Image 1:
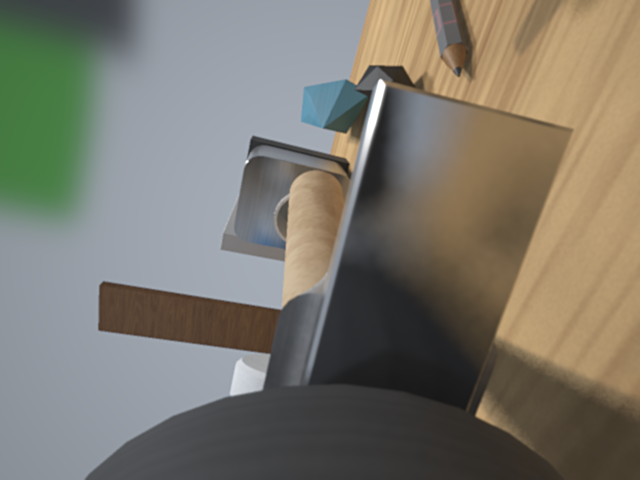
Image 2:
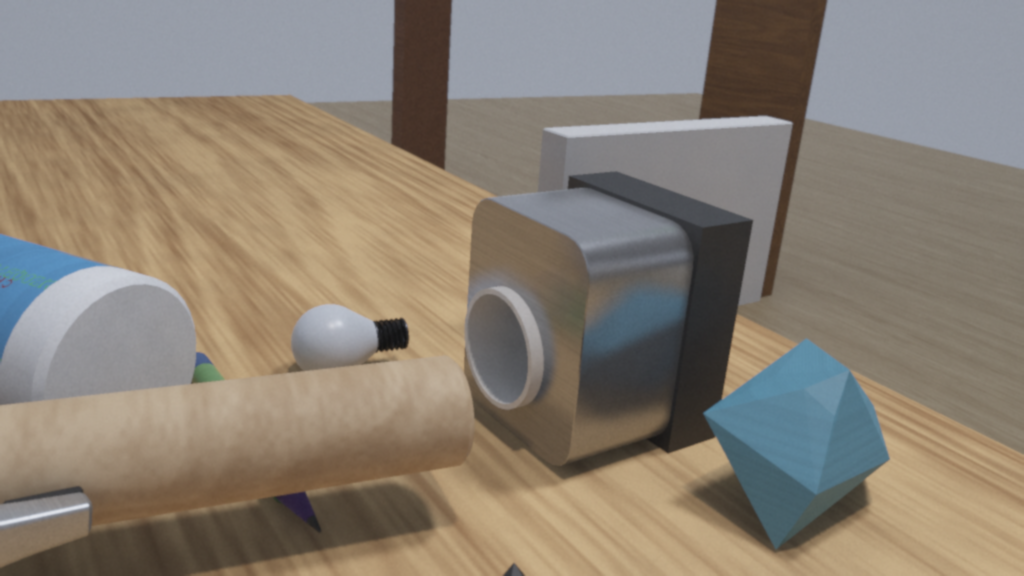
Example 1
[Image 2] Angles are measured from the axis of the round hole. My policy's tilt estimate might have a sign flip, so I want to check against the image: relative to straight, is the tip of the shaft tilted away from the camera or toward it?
The tip is tilted toward the camera.
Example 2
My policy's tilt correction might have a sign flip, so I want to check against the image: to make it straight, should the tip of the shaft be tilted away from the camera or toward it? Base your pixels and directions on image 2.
The tip should be tilted away from the camera.
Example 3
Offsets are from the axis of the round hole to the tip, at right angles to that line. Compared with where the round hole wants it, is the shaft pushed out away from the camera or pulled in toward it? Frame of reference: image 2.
Pulled in
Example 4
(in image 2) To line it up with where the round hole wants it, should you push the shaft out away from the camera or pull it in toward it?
Push out
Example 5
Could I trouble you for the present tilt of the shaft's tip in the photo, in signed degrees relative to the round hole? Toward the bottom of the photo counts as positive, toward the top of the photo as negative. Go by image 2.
+6°
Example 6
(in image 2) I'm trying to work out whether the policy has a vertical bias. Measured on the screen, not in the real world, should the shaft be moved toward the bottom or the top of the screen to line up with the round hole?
Top
